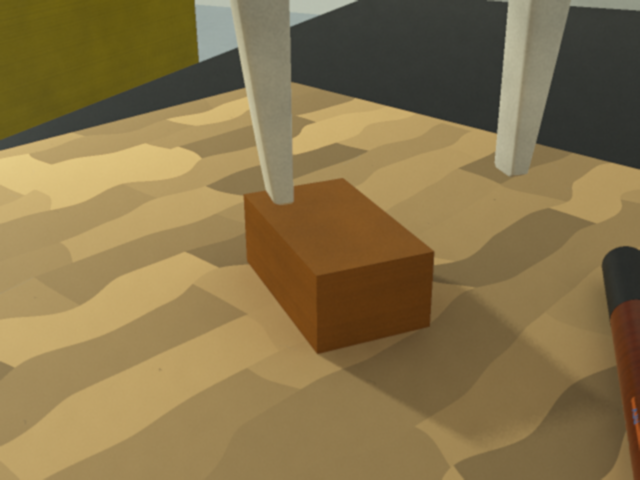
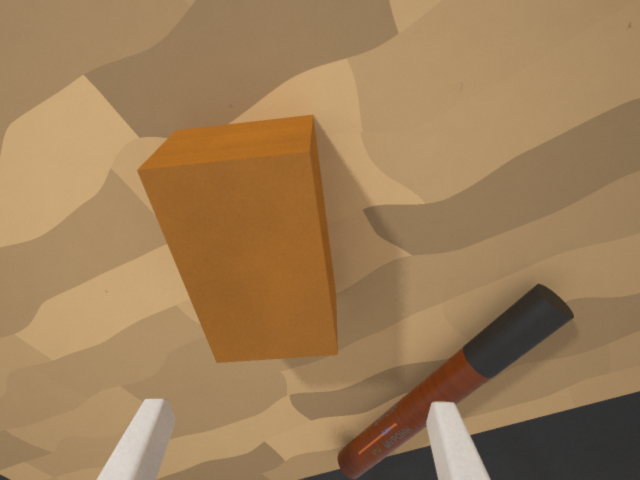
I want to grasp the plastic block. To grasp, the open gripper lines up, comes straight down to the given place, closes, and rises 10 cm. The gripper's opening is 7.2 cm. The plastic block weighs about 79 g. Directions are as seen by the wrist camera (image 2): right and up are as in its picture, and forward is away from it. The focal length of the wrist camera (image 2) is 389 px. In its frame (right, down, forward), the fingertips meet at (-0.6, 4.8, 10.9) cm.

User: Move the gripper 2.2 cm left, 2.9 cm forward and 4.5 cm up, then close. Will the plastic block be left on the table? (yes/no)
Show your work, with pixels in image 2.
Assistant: Open fingertips: (142, 246) and (344, 247)
Their height above the table: 0.3 cm
Way in: clear.
The fingers overlap it by 2.6 cm from their tips.
Width at the pads: 4.2 cm
Once gripped, the pads press on it head-on.
Weight: about 79 g
Center of mass: (261, 248), 0.8 cm horizontally from the middle of where it's gripped
The pads can hold that.
Answer: no
